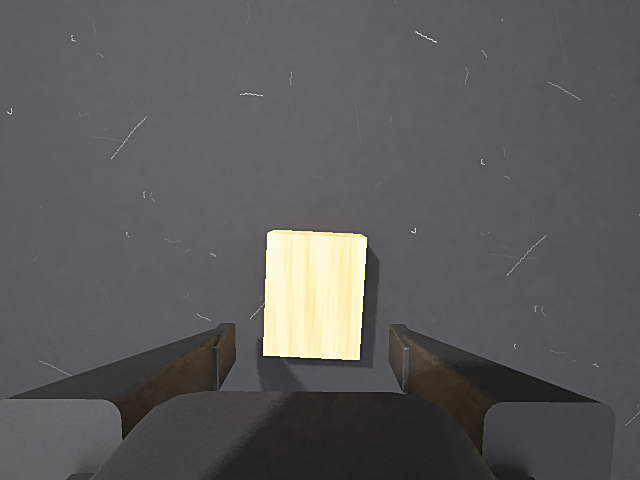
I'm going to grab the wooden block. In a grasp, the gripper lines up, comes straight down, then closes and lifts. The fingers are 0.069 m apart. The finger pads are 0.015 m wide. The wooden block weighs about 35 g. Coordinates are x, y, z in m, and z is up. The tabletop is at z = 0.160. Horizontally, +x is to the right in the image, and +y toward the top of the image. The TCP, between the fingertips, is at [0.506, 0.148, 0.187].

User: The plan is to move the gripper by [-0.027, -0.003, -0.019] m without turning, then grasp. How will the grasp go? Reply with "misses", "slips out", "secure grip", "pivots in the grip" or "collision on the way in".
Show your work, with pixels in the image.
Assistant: Open fingertips: [191, 333] and [327, 333]
Their height above the table: 0.008 m
Way in: a finger hits the wooden block at [342, 329].
Answer: collision on the way in
